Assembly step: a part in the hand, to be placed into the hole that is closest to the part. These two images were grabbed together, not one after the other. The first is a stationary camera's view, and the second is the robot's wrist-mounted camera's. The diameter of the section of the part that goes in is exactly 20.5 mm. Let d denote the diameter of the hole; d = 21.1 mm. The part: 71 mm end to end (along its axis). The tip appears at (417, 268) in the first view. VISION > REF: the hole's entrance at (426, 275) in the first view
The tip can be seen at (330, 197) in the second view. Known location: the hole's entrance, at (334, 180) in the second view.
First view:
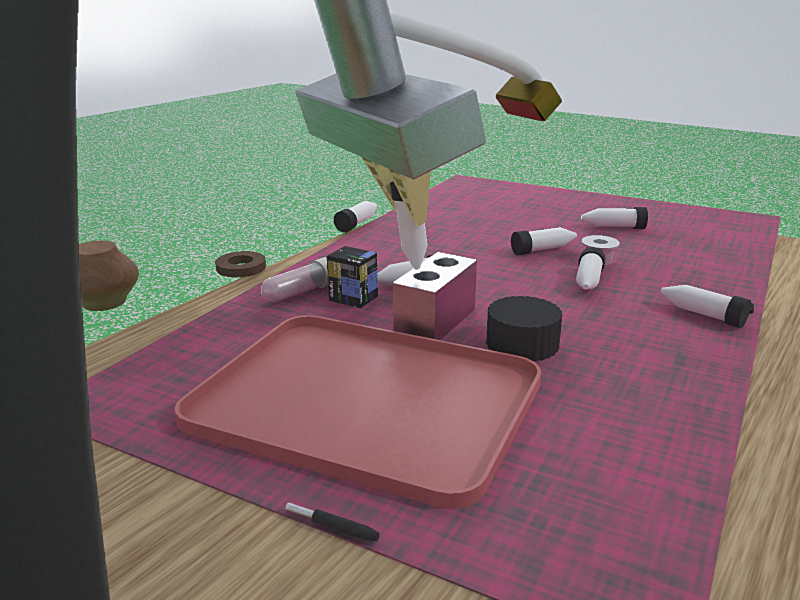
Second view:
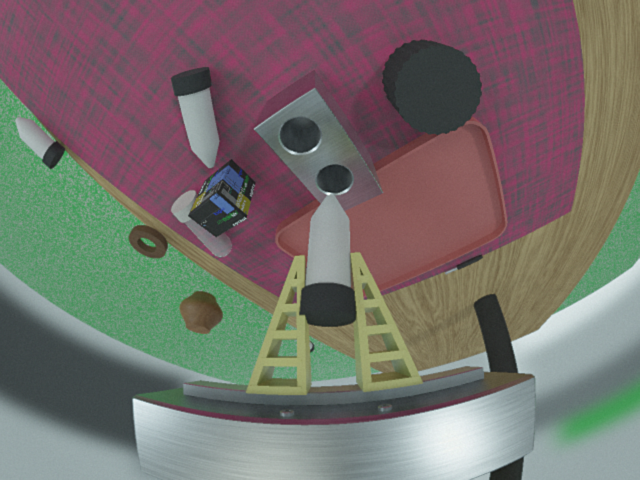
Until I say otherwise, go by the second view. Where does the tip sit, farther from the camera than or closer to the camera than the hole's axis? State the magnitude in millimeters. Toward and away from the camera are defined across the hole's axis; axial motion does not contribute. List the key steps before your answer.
The second view: tip at (330, 197), hole at (334, 180)
The first view: tip at (417, 268), hole at (426, 275)
Let g be the gap along the axis, d the offset away from the second view's camera, and s the offset to the right in the second view
s ≈ -3.3 mm
In the second view it looks 9.4 mm out along the axis: 0.59 g + 0.81 d + 0.02 s = 9.4
In the first view it looks 5.6 mm out along the axis: 0.92 g - 0.23 d - 0.31 s = 5.6
Solving: g = 6.7 mm, d = 6.8 mm
Final answer: farther, 6.8 mm
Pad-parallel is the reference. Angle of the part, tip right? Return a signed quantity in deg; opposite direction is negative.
5
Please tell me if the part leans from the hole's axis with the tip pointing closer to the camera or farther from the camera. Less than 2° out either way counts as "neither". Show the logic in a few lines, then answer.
If it were straight, the part would be seen about 40° from end-on
It's seen about 45° from end-on
Its tail end leans 45 - 40 = 5° farther from the camera, so its tip points closer to the camera
Final answer: closer
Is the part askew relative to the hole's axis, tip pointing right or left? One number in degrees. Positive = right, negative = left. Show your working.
Tip at (330, 197)
50 mm back along its center line: (328, 275)
If it were straight, that would be at (337, 269)
The difference has a component of 9.5 px left
At about 2.21 px/mm, that's 9.5 / 2.21 = 4.3 mm
Its tail end leans asin(4.3 / 50) = 5° that way, so its tip points right
Final answer: 5
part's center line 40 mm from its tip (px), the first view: (411, 220)
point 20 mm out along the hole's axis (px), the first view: (426, 252)
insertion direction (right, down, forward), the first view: [0.00, 0.91, 0.42]
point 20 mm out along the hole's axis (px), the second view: (337, 202)
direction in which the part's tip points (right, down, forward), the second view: [0.05, -0.82, 0.57]
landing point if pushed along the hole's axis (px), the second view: (330, 190)
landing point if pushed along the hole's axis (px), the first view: (417, 276)
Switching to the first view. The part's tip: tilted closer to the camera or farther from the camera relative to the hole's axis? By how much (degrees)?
closer, 1°
